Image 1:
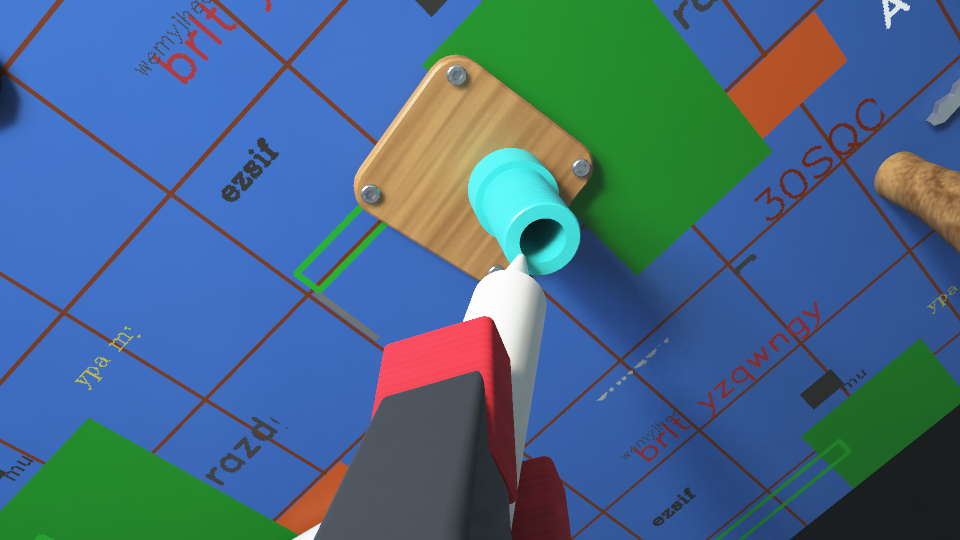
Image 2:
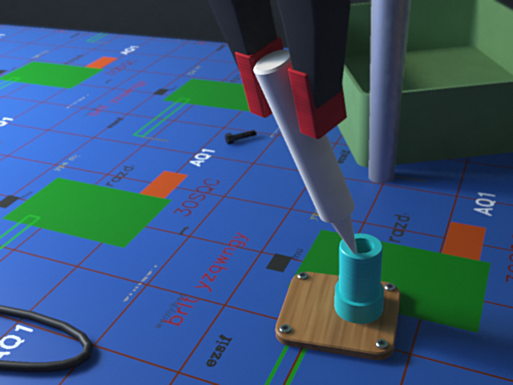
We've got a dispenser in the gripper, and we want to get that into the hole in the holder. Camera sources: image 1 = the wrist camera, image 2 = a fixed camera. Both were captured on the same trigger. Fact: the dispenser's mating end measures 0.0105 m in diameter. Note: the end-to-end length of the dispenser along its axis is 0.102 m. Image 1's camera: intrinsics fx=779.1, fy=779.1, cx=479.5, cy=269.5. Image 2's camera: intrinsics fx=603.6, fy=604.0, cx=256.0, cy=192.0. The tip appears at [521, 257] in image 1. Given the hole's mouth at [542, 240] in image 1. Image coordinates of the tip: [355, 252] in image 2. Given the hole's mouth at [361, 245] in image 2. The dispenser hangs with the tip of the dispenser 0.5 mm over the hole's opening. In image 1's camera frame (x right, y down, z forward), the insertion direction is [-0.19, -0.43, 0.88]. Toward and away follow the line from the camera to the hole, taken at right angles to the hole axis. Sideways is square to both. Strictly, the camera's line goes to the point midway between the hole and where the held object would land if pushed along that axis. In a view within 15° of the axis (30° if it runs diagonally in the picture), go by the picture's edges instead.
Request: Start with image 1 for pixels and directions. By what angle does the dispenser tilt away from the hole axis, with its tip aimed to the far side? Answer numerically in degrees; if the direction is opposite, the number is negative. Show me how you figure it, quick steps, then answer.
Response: Tip at [521, 257]
30 mm back along its center line: [507, 310]
If it were straight, that would be at [554, 317]
The difference has a component of 25.4 px to the near side
At about 3.99 px/mm, that's 25.4 / 3.99 = 6.4 mm
Its back end leans asin(6.4 / 30) = 12° that way, so its tip points to the far side
Answer: 12
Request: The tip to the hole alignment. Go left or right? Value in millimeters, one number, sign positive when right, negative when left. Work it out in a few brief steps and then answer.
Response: Tip at [521, 257], hole at [542, 240]
Gap along the axis ≈ 0.5 mm
Pushed straight in, it lands at [520, 256]
Its miss has a component of 27.2 px left
Scale that way ≈ 4.07 px/mm
Offset = 27.2 / 4.07 = 6.7 mm
Answer: 6.7
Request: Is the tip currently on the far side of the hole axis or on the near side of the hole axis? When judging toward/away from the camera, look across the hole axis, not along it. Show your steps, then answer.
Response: Image 1: tip at [521, 257], hole at [542, 240]
Image 2: tip at [355, 252], hole at [361, 245]
Let g be the gap along the axis, d the offset away from image 1's camera, and s the offset to the right in image 1
s ≈ -6.7 mm
In image 1 it looks 0.6 mm out along the axis: 0.48 g + 0.88 d + 0.03 s = 0.6
In image 2 it looks -3.3 mm out along the axis: 0.8 g - 0.29 d + 0.53 s = -3.3
Solving: g = 0.5 mm, d = 0.6 mm
Answer: Far side
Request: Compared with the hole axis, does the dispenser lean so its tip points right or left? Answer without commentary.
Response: Right
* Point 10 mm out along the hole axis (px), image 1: [554, 257]
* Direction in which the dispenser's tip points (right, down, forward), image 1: [0.15, -0.39, 0.91]
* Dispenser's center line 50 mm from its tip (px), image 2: [319, 168]
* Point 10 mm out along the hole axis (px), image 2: [361, 227]
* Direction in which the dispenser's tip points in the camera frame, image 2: [0.38, 0.74, 0.55]
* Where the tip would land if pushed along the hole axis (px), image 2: [355, 253]
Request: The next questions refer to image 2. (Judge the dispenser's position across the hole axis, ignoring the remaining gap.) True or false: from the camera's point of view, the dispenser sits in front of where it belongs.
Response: True
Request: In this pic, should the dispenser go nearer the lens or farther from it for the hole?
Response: Farther
